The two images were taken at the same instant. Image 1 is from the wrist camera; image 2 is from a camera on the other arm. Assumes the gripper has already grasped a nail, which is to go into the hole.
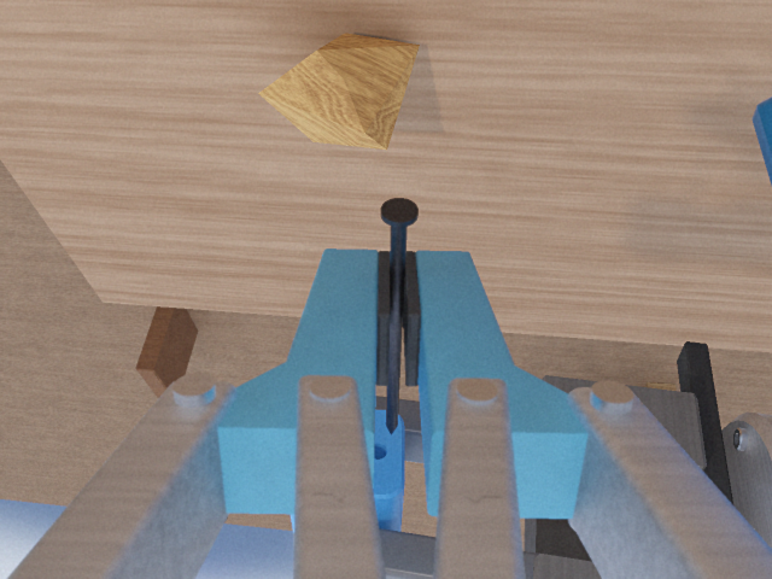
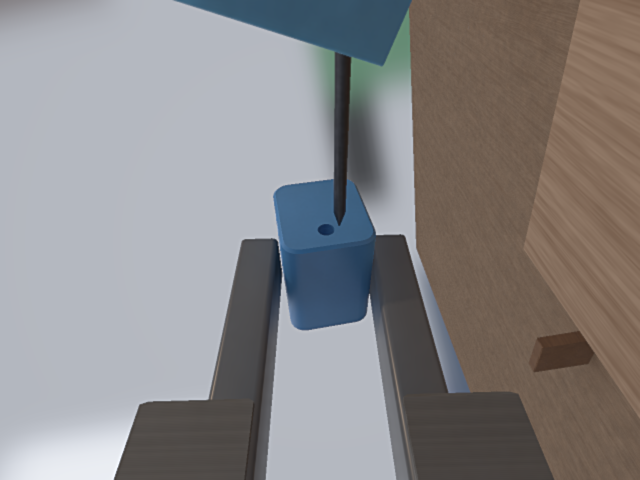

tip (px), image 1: (391, 434)
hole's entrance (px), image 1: (378, 451)
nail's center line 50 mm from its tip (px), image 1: (397, 274)
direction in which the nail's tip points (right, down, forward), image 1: [-0.01, 0.68, 0.73]
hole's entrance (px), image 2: (326, 229)
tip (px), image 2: (339, 225)
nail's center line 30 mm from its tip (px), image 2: (342, 89)
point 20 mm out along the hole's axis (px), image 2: (325, 153)
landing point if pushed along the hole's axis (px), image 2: (339, 236)
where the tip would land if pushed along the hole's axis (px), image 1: (391, 441)
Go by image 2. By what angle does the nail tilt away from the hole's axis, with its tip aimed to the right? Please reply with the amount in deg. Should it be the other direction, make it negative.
0
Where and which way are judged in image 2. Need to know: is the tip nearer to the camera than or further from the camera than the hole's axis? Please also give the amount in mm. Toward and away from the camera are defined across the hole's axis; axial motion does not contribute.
nearer, 2 mm
